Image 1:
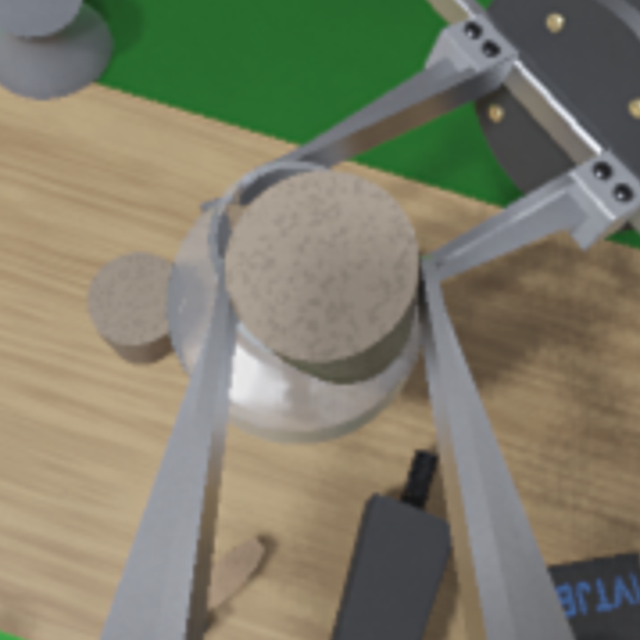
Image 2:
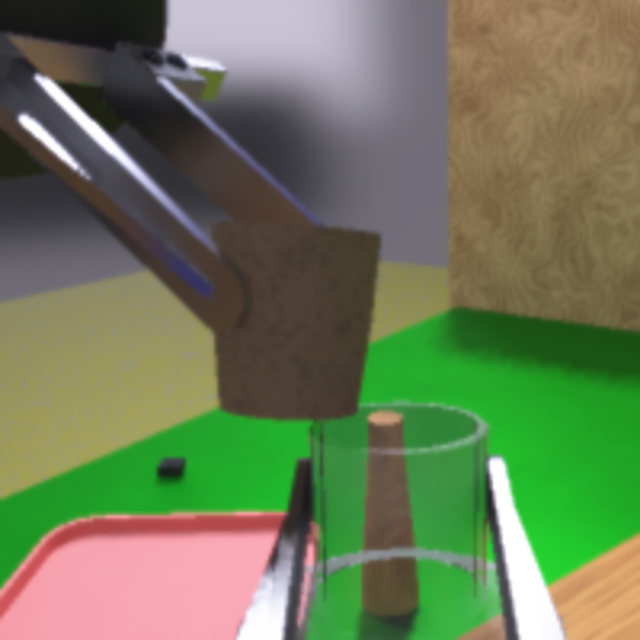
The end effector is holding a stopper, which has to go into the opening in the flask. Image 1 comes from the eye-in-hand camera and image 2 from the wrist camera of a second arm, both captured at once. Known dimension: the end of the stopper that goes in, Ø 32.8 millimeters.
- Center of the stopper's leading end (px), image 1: (345, 316)
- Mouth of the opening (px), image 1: (290, 235)
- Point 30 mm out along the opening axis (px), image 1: (283, 181)
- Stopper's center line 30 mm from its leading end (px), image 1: (326, 273)
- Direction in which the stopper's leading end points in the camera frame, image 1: [0.14, 0.44, 0.89]
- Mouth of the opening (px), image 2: (399, 424)
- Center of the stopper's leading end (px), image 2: (289, 408)
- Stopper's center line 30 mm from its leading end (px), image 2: (295, 265)
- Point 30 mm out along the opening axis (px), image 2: (397, 282)
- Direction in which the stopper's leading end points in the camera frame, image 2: [-0.06, 0.99, 0.08]
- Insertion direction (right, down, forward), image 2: [0.01, 0.98, 0.19]
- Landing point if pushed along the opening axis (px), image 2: (289, 424)
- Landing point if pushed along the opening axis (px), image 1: (345, 320)

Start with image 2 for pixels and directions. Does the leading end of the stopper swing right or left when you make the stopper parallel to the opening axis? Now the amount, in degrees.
Right, 4°

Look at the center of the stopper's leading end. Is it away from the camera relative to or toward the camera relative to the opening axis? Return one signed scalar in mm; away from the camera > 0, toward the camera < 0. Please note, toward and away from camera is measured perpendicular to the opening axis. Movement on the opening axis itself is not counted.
2.7

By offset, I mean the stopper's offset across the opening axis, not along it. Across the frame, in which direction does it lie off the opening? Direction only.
left

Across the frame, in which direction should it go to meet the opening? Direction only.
right

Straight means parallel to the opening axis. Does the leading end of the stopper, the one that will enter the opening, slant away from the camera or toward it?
toward

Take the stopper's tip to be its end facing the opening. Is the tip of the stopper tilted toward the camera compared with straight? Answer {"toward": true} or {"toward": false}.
{"toward": true}

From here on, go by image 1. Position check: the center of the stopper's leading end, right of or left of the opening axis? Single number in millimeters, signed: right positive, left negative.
11.2
